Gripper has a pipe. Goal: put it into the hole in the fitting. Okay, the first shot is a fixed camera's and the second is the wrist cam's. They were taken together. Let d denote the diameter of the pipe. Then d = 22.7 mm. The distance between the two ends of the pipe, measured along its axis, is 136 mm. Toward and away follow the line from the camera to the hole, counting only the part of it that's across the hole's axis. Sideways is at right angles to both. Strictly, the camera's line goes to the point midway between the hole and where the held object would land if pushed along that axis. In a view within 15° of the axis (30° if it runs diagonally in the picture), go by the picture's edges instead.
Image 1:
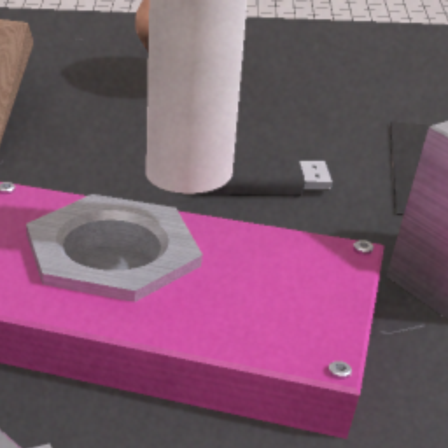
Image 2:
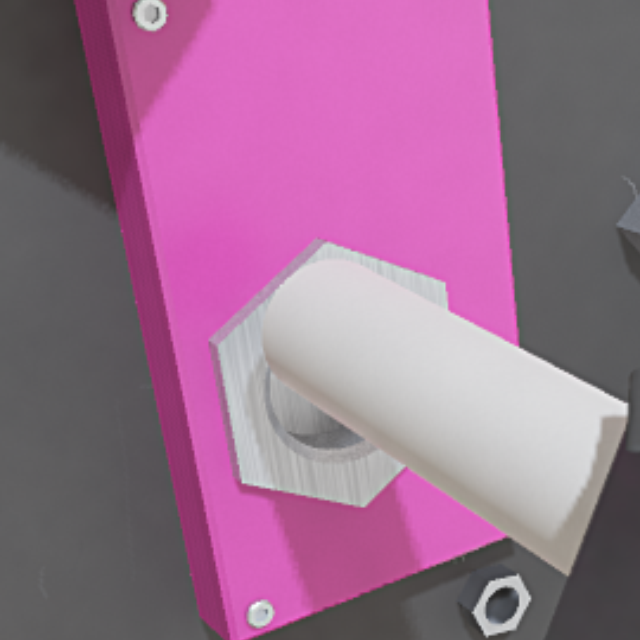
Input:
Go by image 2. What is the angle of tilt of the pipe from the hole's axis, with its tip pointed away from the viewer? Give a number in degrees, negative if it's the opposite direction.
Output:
-2
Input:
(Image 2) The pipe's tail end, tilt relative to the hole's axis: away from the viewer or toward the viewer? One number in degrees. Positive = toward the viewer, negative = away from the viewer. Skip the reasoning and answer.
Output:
-2
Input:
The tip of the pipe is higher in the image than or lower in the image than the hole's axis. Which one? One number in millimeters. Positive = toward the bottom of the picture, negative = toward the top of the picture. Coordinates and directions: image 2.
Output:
-6
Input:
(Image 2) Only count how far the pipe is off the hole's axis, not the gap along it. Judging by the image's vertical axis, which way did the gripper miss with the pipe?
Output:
Up
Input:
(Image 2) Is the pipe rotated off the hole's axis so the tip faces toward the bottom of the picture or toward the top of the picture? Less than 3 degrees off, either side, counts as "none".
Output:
none
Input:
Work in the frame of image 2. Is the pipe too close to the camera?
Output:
Yes.
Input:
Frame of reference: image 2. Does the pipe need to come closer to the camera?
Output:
No.
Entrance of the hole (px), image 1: [112, 239]
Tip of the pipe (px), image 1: [188, 172]
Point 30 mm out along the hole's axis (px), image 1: [117, 137]
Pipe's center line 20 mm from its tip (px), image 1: [192, 99]
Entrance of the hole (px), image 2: [346, 380]
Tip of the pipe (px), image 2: [327, 327]
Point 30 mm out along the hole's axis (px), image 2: [435, 430]
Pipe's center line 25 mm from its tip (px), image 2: [410, 377]
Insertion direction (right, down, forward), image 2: [-0.64, -0.31, 0.70]
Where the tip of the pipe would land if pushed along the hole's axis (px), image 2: [277, 301]
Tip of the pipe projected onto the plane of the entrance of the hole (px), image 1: [182, 230]
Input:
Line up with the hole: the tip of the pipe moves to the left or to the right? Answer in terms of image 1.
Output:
Left
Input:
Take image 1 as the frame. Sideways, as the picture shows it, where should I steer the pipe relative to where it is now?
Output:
Further left
